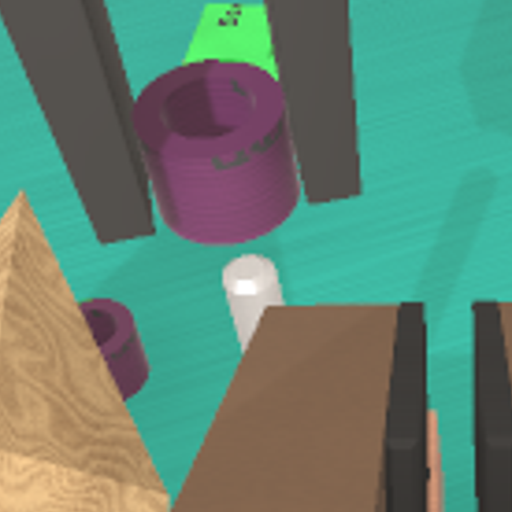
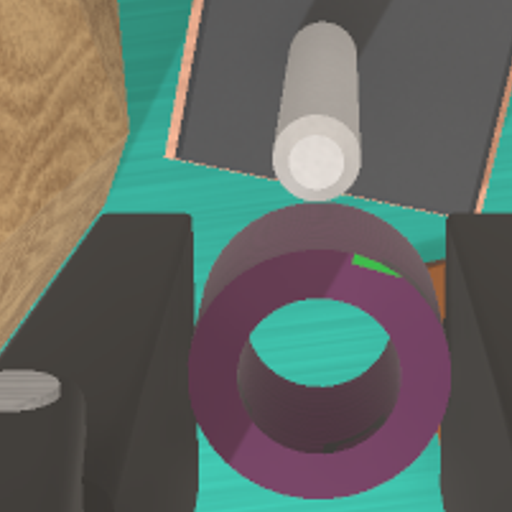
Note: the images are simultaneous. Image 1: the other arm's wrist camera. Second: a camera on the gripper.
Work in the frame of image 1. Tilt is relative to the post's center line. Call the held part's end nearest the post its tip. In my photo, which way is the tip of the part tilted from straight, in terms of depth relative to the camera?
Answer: Toward the camera
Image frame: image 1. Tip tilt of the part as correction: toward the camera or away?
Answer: As correction, the tip should be tilted 2° away from the camera.
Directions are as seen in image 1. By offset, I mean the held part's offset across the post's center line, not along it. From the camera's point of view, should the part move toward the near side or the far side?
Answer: Toward the far side.
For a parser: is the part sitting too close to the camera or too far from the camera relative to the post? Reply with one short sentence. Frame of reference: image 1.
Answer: It is too close to the camera.
